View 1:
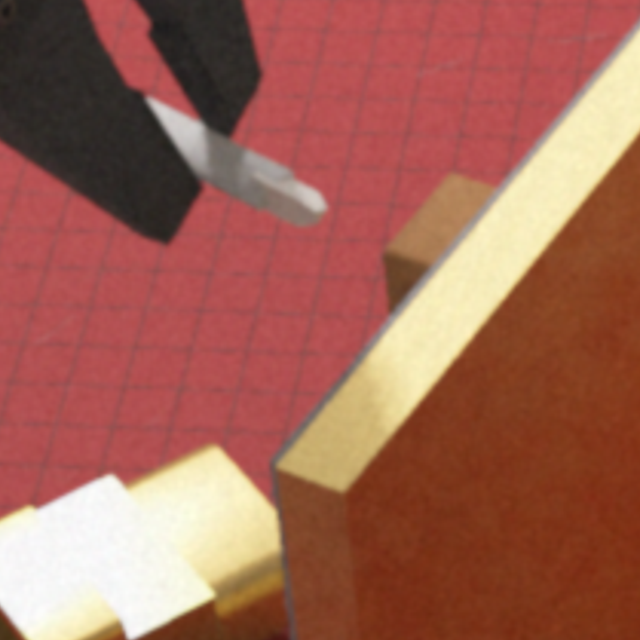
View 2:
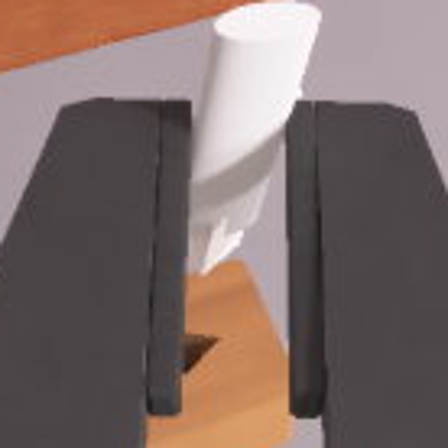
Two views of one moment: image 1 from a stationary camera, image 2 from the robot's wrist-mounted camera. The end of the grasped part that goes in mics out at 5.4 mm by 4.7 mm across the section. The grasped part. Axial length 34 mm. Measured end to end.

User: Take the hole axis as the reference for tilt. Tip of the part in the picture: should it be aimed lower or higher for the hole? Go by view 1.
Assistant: higher
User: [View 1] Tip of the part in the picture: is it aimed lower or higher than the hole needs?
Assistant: lower
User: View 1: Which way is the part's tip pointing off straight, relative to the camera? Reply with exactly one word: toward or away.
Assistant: toward
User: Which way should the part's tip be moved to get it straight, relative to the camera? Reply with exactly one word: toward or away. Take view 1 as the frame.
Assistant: away
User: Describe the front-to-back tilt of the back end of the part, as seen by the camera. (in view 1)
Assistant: Leaning away from the camera
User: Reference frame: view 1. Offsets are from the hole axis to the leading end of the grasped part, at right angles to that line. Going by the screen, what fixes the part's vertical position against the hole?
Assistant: Bring it lower
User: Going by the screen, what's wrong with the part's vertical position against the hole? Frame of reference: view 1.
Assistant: It's high
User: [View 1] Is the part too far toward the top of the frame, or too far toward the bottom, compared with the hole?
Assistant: Too far toward the top
